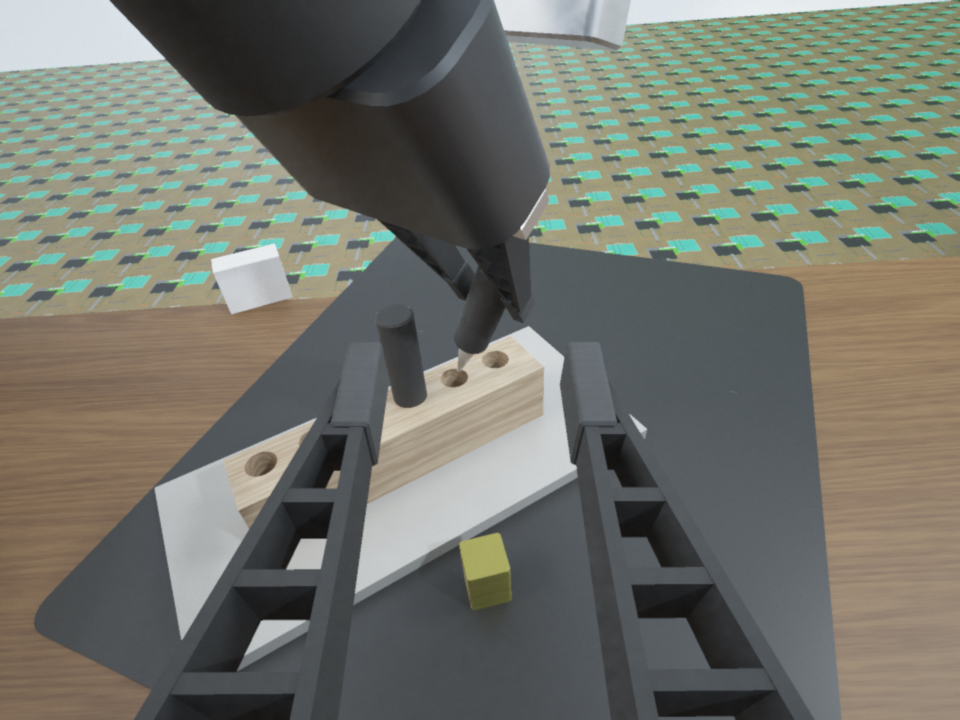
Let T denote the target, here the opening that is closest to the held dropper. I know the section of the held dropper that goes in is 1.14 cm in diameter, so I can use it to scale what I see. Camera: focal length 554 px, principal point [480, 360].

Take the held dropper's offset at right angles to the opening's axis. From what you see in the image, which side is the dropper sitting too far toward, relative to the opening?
The right

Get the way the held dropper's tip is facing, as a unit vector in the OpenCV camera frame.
[-0.24, 0.54, 0.81]

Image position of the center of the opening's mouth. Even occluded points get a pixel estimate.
[454, 377]

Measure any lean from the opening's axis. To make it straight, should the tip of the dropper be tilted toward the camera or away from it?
The tip should be tilted 17° toward the camera.

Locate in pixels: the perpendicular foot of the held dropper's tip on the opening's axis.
[453, 369]

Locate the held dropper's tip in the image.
[458, 370]

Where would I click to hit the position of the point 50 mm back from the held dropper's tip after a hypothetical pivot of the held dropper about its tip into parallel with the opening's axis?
[450, 293]

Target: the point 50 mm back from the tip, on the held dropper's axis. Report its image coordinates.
[481, 314]

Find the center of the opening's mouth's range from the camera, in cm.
30.7 cm

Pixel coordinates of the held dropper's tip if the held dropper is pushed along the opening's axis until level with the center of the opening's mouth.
[459, 378]

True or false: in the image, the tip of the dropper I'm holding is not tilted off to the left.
False

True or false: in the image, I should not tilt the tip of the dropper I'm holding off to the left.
True

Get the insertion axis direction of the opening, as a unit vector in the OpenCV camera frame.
[0.06, 0.75, 0.65]

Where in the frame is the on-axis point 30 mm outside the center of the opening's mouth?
[449, 335]

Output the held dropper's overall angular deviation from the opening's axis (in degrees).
23°
